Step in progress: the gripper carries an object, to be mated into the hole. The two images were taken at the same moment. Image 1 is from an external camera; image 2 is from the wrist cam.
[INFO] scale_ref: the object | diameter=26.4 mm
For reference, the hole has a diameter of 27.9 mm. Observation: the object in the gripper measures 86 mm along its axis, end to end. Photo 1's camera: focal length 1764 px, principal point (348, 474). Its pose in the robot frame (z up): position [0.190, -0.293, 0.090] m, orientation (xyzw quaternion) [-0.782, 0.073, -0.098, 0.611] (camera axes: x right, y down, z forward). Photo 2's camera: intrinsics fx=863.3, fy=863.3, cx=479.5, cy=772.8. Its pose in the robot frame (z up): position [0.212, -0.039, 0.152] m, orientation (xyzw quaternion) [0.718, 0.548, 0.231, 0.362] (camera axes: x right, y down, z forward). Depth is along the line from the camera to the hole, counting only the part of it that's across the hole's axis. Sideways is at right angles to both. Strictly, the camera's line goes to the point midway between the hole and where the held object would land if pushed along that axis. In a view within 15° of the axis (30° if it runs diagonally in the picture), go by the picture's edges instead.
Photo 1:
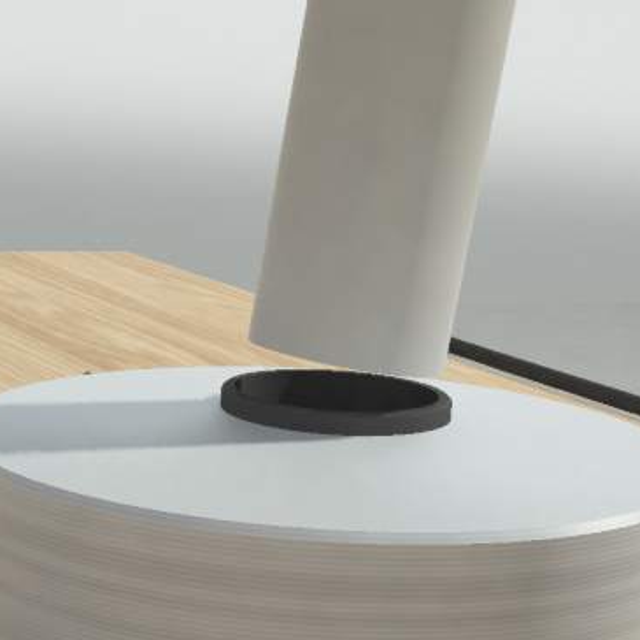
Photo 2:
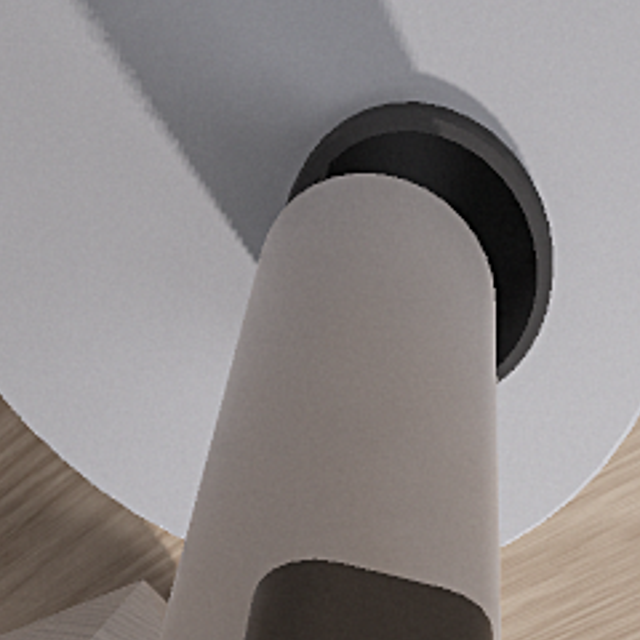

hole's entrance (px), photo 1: (337, 390)
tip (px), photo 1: (345, 356)
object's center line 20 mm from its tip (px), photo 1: (373, 206)
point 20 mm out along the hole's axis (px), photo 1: (346, 242)
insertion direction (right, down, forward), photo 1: [-0.06, 0.97, 0.23]
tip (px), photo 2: (377, 305)
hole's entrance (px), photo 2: (416, 277)
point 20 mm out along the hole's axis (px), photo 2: (393, 358)
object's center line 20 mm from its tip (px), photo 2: (365, 415)
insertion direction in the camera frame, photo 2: [0.07, -0.77, 0.63]
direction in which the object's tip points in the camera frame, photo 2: [0.00, -0.84, 0.54]
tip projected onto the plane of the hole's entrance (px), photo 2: (384, 285)
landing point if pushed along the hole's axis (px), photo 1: (342, 395)
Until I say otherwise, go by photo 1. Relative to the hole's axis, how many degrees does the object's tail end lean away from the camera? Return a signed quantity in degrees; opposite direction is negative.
3
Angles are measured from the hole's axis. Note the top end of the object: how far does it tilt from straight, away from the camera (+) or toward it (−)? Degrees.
3°
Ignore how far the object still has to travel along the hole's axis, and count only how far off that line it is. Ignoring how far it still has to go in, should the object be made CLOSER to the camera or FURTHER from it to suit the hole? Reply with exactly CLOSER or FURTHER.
FURTHER
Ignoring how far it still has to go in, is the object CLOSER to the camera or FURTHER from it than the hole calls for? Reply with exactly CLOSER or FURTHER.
CLOSER
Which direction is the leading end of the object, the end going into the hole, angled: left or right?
left
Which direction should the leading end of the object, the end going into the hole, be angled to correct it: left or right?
right
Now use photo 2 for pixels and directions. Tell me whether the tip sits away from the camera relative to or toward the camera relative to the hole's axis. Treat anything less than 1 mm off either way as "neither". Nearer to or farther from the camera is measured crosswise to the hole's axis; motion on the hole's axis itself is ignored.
away
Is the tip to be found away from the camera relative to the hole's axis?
yes
